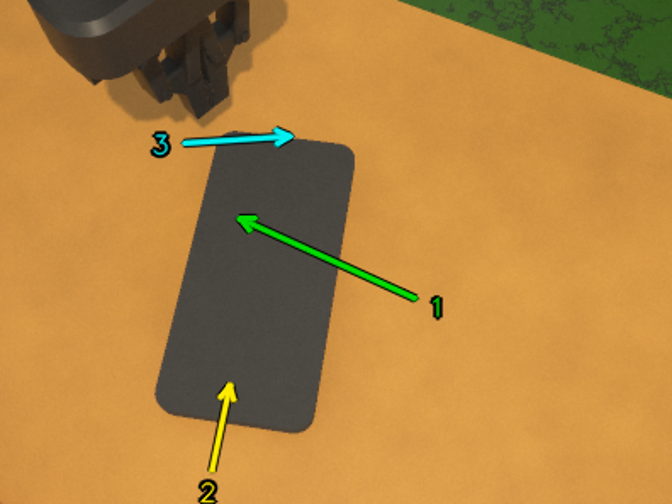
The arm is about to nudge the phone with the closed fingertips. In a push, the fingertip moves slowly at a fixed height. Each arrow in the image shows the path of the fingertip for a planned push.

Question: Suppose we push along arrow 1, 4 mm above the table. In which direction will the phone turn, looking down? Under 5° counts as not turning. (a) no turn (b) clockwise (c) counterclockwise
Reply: c
